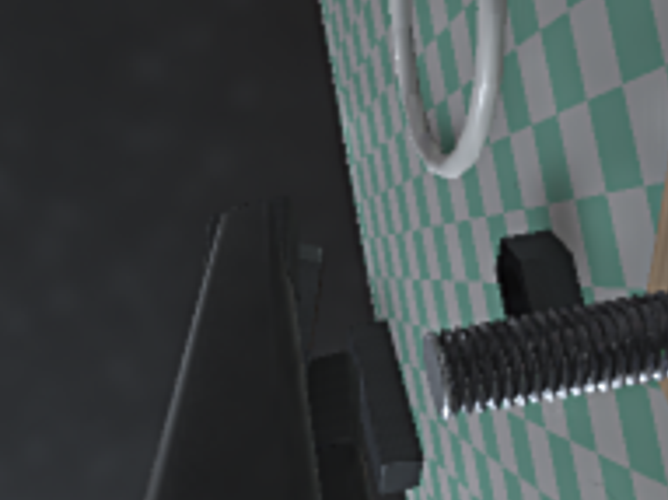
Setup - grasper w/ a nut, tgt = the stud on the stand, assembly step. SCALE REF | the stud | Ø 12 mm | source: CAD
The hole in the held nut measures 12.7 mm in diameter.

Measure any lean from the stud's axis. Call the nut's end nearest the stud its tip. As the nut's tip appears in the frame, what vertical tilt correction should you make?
Tip tilted up

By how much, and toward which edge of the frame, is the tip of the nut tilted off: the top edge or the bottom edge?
19.2° toward the bottom edge

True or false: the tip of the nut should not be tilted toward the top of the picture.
False

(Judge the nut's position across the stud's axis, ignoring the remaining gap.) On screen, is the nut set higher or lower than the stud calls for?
higher
